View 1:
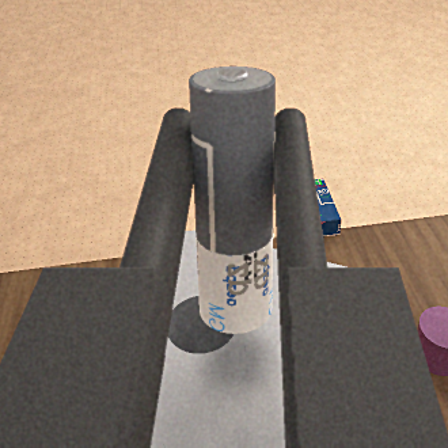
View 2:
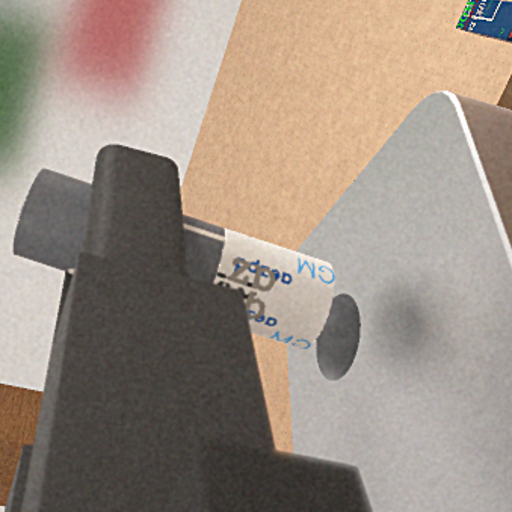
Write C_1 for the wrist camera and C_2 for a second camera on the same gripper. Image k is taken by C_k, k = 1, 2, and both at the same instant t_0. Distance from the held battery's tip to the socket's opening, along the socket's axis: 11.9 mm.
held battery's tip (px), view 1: (235, 308)
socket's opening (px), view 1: (201, 322)
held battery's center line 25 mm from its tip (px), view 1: (234, 235)
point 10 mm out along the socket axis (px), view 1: (200, 300)
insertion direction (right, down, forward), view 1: [0.00, 0.86, 0.51]
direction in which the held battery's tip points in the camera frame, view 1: [0.00, 0.92, 0.38]
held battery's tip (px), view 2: (315, 305)
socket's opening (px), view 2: (336, 336)
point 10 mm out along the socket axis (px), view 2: (300, 327)
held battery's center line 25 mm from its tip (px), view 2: (213, 272)
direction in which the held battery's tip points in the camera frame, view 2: [0.95, 0.32, 0.02]
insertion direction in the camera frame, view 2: [0.96, 0.24, 0.14]
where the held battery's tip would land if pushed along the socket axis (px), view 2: (362, 316)
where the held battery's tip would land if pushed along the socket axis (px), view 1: (236, 335)

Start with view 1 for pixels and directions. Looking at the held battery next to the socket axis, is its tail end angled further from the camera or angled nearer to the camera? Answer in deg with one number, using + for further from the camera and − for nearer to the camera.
8.3

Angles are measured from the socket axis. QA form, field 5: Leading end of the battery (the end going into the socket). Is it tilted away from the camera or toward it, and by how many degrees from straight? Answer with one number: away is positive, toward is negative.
-8.3°

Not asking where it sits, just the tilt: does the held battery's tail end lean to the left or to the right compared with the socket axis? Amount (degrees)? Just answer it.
1.0° right

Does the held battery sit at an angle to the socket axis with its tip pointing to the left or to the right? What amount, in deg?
1.0° left

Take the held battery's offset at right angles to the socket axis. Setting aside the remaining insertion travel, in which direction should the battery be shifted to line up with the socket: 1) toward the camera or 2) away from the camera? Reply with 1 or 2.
2

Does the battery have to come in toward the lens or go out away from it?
out

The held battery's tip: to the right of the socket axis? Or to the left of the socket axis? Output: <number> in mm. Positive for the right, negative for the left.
10.3

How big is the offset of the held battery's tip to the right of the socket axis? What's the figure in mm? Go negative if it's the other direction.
10.3
